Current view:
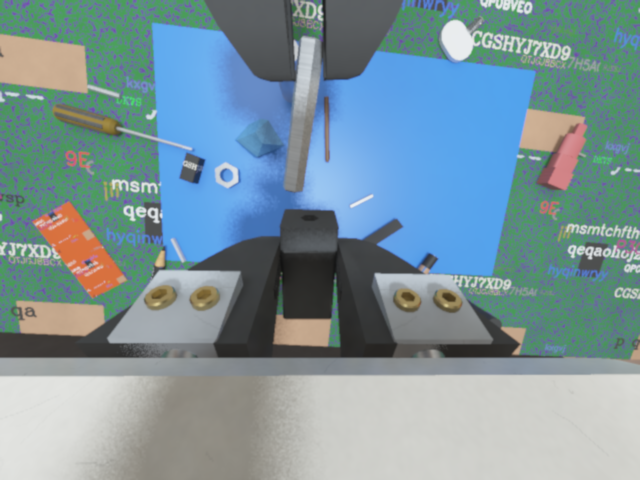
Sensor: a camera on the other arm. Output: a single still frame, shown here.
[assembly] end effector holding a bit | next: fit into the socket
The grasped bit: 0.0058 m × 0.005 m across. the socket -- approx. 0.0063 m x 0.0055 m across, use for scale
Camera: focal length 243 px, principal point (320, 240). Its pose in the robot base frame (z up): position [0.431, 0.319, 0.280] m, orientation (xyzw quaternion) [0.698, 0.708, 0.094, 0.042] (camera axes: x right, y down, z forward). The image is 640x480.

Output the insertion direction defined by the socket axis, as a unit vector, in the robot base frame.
[0.97, 0.00, -0.26]
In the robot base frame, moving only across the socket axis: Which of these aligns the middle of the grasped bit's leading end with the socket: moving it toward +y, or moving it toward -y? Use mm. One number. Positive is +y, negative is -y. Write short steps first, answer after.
Move to the right ≈ 5.1 mm, along [0.00, 1.00, 0.00]
Move away from the viewer ≈ 10.9 mm, along [-0.26, 0.00, -0.97]
y: 5.1 × 1.0 + 10.9 × 0.0 = 5.1 mm
=> 5.1
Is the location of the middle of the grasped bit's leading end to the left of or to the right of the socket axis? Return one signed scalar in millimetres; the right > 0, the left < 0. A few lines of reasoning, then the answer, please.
Tip at (292, 189), socket at (309, 217)
Gap along the axis ≈ 12.2 mm
Pushed straight in, it lands at (293, 230)
Its miss has a component of 16.1 px to the left
Scale that way ≈ 3.18 px/mm
Offset = 16.1 / 3.18 = 5.1 mm
=> -5.1
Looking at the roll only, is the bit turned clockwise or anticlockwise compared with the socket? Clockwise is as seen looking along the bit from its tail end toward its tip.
Clockwise
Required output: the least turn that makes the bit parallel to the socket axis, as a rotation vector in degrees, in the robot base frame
[2, -2, 7]
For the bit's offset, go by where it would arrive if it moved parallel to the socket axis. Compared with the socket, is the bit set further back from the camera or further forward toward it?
Further forward
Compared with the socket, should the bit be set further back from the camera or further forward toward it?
Further back
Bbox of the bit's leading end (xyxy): [283, 186, 302, 193]
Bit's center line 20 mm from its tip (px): (303, 107)
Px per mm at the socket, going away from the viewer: 1.1
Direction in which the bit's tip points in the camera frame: [-0.17, 0.87, 0.45]
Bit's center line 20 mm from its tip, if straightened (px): (292, 106)
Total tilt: 8°
